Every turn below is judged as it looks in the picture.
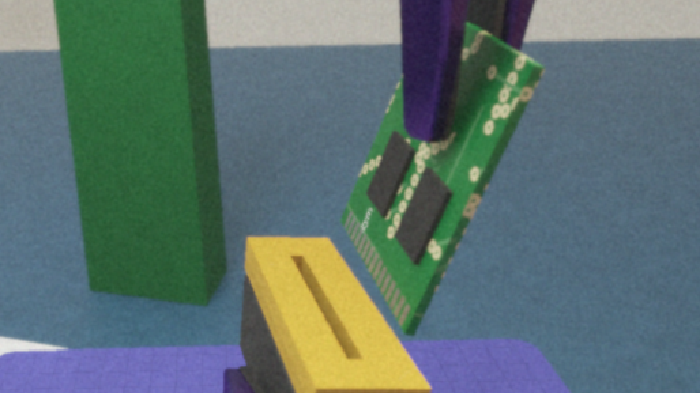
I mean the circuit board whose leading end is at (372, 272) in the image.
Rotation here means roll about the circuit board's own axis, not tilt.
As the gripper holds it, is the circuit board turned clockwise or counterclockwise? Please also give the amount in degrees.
Clockwise, 30°
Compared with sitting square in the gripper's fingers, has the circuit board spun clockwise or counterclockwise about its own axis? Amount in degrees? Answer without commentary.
Clockwise, 30°
